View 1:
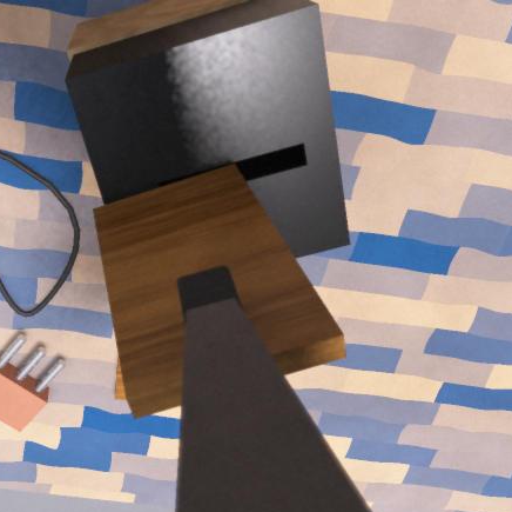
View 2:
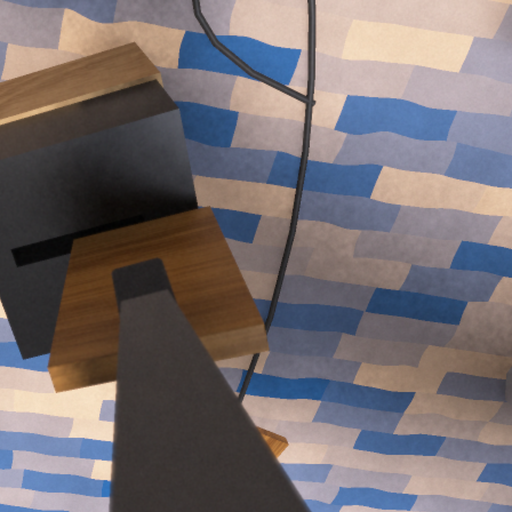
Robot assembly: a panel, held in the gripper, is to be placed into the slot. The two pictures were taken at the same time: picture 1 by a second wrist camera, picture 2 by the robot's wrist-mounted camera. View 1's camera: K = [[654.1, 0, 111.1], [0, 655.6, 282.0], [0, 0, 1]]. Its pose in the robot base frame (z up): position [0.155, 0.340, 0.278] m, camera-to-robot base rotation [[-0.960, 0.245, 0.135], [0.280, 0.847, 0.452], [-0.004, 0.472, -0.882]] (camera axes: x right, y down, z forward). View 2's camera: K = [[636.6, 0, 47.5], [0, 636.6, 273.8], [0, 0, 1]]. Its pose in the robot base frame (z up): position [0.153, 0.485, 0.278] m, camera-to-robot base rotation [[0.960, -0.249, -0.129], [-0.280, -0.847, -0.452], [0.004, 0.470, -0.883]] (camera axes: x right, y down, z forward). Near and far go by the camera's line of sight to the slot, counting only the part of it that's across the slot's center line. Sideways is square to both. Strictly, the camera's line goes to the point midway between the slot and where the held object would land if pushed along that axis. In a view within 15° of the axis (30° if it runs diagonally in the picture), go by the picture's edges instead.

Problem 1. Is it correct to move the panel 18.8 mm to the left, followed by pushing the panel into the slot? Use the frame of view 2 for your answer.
Not yet. Swing the panel's back end 4.7° to the right and 7.0° away from the viewer, pivoting on its leading end. Then make that move, and guide it straight in.
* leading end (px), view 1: [165, 195]
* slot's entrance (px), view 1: [231, 174]
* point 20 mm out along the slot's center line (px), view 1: [244, 200]
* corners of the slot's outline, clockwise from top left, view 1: [157, 183], [304, 142], [307, 165], [162, 204]
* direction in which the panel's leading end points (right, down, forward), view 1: [-0.11, -0.55, 0.83]
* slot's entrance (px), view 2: [78, 241]
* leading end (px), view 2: [142, 232]
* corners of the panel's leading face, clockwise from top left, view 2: [73, 239], [209, 205], [213, 224], [79, 257]
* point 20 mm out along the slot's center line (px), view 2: [82, 272]
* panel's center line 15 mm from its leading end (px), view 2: [144, 249]
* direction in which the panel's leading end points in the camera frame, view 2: [0.11, -0.38, 0.92]
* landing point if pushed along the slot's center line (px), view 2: [140, 226]
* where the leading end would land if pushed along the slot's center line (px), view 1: [164, 190]
